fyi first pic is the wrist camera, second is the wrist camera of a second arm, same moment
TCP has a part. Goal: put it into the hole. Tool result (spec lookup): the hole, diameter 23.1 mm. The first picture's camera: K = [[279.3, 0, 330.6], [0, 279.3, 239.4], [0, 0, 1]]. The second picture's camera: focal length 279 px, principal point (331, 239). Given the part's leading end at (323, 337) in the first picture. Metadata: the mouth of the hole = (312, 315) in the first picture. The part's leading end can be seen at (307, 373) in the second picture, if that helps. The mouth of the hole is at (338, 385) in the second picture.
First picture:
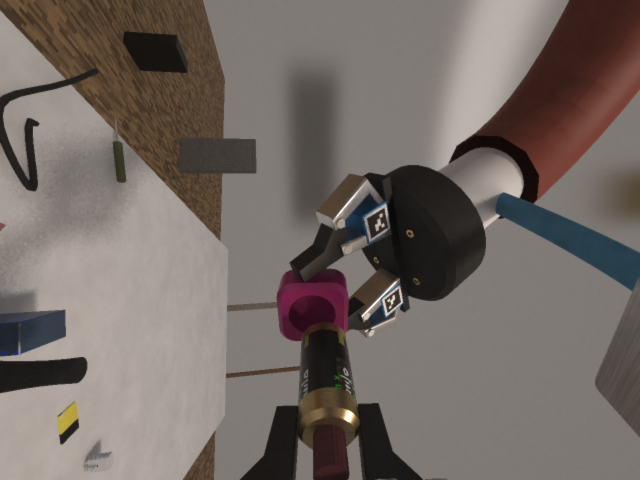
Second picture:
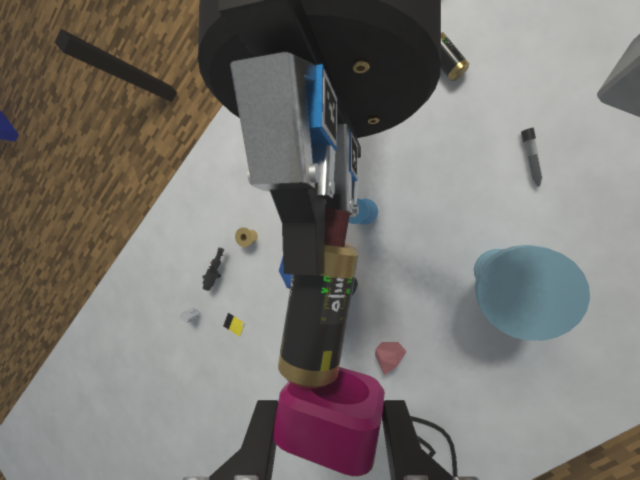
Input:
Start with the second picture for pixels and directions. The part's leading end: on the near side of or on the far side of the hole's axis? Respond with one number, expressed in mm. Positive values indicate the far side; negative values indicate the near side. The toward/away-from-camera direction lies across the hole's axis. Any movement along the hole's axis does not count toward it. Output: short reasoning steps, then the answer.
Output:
The second picture: leading end at (307, 373), hole at (338, 385)
The first picture: leading end at (323, 337), hole at (312, 315)
Let g be the gap along the axis, d the offset away from the second picture's camera, and s the offset to the right in the second picture
s ≈ -11.7 mm
In the second picture it looks 1.4 mm out along the axis: 0.89 g + 0.46 d + 0.03 s = 1.4
In the first picture it looks 6.3 mm across the axis (right is positive): -0.96 d - 0.28 s = 6.3
Solving: g = 3.6 mm, d = -3.1 mm
Final answer: -3.1

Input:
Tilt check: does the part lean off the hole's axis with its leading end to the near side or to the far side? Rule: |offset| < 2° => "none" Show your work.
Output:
If it were straight, the part would be seen about 64° from end-on
It's seen about 61° from end-on
Its rear end leans 64 - 61 = 3° to the near side, so its leading end points to the far side
Final answer: far side
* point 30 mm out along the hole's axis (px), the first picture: (309, 364)
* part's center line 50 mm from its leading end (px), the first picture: (329, 444)
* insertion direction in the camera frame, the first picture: [-0.03, -0.38, 0.92]
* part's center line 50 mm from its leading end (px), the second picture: (330, 236)
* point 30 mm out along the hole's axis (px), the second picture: (351, 304)
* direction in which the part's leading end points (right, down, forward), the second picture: [-0.17, 0.98, 0.05]
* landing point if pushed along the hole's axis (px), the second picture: (305, 383)
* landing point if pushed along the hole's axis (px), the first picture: (323, 332)
